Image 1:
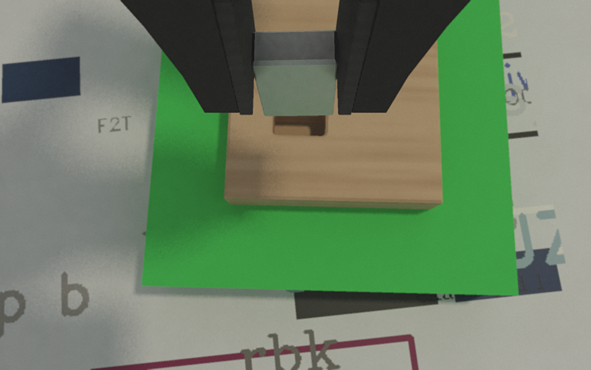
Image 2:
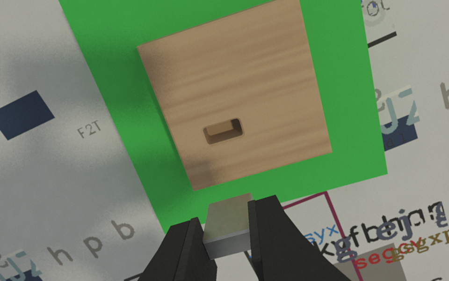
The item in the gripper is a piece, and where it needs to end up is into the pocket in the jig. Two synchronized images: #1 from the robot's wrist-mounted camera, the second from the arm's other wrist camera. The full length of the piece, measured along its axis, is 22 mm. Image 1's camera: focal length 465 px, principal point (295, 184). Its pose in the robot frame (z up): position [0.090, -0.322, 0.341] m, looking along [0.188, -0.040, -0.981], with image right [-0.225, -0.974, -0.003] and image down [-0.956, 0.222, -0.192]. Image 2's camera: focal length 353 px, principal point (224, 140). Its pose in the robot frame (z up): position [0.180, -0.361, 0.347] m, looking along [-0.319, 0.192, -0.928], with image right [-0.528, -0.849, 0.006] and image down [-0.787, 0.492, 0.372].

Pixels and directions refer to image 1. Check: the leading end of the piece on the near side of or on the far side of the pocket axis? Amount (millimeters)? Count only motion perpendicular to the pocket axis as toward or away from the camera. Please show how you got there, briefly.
Image 1: tip at (298, 102), pocket at (299, 122)
Image 2: tip at (232, 205), pocket at (223, 132)
Let g be the gap along the axis, d the offset away from image 1's camera, and s the offset to the right in image 1
s ≈ -0.2 mm
In image 1 it looks 4.0 mm out along the axis: 0.32 g + 0.95 d = 4.0
In image 2 it looks 24.0 mm out along the axis: 0.35 g - 0.89 d - 0.29 s = 24.0
Solving: g = 42.6 mm, d = -10.1 mm
Answer: 10.1 mm to the near side
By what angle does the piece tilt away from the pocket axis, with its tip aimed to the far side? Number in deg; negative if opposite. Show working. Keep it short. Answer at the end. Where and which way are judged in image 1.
Tip at (298, 102)
20 mm back along its center line: (294, 51)
If it were straight, that would be at (299, 59)
The difference has a component of 7.9 px to the far side
At about 5.49 px/mm, that's 7.9 / 5.49 = 1.4 mm
Its back end leans asin(1.4 / 20) = 4° that way, so its tip points to the near side
Answer: -4
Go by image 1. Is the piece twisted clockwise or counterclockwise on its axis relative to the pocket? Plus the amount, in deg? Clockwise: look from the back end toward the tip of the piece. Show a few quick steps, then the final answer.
Across its tip, its midline runs from (267, 103) to (330, 102)
Matched to the pocket, that would run from (267, 102) to (330, 103)
So it's rolled about 1° counterclockwise
Answer: 1 deg counterclockwise
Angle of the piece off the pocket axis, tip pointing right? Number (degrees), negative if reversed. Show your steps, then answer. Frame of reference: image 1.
Tip at (298, 102)
20 mm back along its center line: (294, 51)
If it were straight, that would be at (299, 59)
The difference has a component of 4.3 px left
At about 5.9 px/mm, that's 4.3 / 5.9 = 0.7 mm
Its back end leans asin(0.7 / 20) = 2° that way, so its tip points right
Answer: +2
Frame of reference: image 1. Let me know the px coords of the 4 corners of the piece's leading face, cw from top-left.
(267, 91), (330, 90), (330, 113), (266, 114)
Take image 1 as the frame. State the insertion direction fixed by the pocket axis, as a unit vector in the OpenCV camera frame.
[0.00, 0.19, 0.98]
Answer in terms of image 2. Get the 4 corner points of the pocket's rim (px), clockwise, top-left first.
(202, 129), (238, 118), (243, 135), (208, 145)
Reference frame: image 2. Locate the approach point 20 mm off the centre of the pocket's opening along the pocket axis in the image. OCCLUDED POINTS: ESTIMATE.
(223, 151)
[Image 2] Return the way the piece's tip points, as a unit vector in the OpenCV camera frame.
[0.05, -0.32, 0.95]
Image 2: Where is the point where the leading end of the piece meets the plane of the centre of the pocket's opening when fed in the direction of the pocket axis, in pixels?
(229, 153)
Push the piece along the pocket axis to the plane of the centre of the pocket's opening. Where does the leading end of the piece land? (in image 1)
(298, 154)
